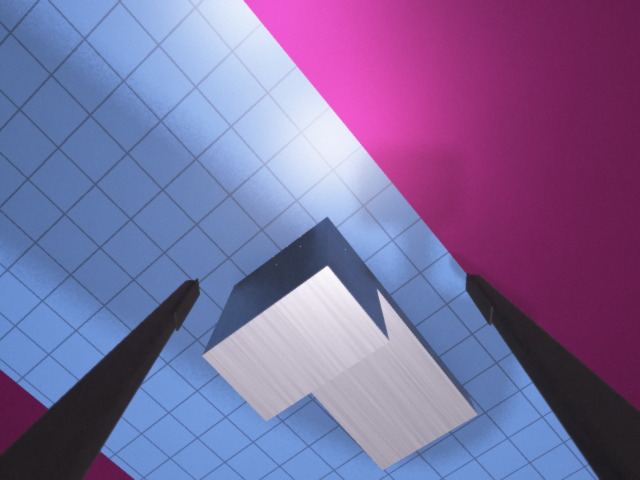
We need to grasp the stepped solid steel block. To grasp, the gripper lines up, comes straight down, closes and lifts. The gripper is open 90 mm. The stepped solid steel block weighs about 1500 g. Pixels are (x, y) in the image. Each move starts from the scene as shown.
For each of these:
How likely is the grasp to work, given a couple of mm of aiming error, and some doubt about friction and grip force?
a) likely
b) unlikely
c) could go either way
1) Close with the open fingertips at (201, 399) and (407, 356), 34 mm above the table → b
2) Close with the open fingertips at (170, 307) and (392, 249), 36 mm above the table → b
